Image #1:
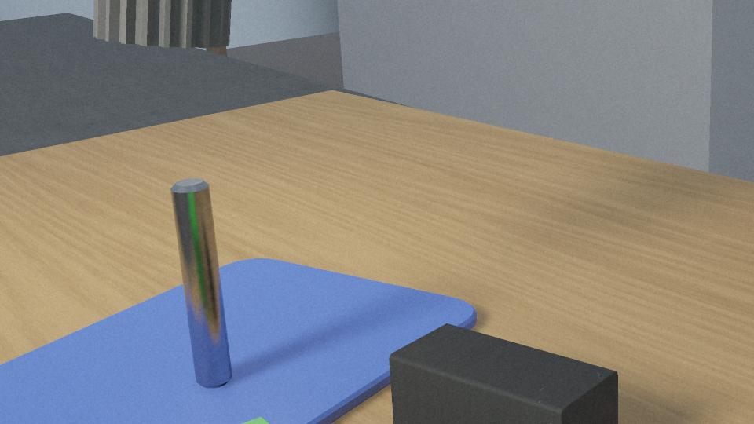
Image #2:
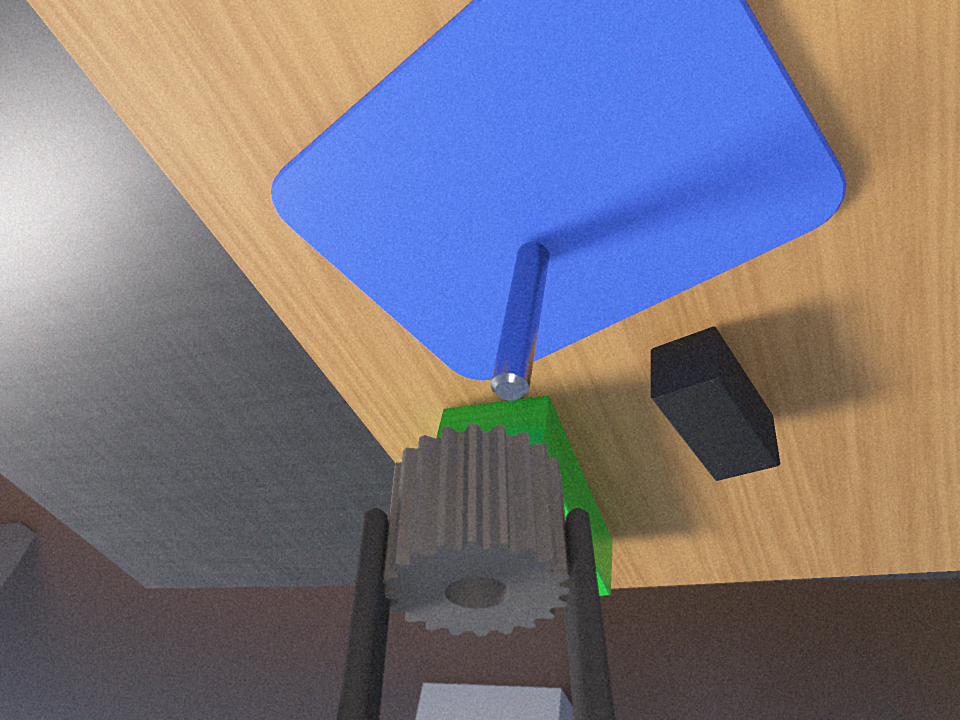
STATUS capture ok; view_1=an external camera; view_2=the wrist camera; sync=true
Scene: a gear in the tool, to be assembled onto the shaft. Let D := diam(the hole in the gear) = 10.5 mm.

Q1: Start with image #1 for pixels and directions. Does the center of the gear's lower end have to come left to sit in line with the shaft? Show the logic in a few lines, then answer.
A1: Leading end at (162, 40), shaft at (189, 182)
Gap along the axis ≈ 31.6 mm
Pushed straight on, it lands at (179, 171)
Its miss has a component of 8.5 px left
Scale that way ≈ 4.29 px/mm
Offset = 8.5 / 4.29 = 2.0 mm
Answer: No

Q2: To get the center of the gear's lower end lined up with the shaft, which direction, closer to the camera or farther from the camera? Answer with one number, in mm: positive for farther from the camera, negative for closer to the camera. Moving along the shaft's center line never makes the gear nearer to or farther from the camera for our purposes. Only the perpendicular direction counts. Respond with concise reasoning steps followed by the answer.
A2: Image #1: leading end at (162, 40), shaft at (189, 182)
Image #2: leading end at (477, 478), shaft at (509, 391)
Let g be the gap along the axis, d the offset away from image #1's camera, and s the offset to the right in image #1
s ≈ -2.0 mm
In image #1 it looks 33.3 mm out along the axis: 0.97 g + 0.26 d = 33.3
In image #2 it looks 16.9 mm out along the axis: 0.75 g - 0.66 d - 0.06 s = 16.9
Solving: g = 31.5 mm, d = 10.4 mm
Answer: -10.4

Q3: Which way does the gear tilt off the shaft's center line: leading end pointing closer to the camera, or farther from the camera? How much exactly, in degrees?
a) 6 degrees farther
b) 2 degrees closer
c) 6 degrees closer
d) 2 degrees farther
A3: b
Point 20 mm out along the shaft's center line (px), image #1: (178, 97)
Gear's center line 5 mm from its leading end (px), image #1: (163, 18)
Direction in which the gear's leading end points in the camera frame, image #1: [-0.08, 0.97, 0.24]
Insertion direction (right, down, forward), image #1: [0.07, 0.95, 0.30]
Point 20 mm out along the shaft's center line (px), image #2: (496, 462)
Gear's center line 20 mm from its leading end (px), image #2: (477, 576)
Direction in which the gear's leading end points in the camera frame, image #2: [0.00, -0.69, 0.72]
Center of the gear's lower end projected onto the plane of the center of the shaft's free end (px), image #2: (501, 357)
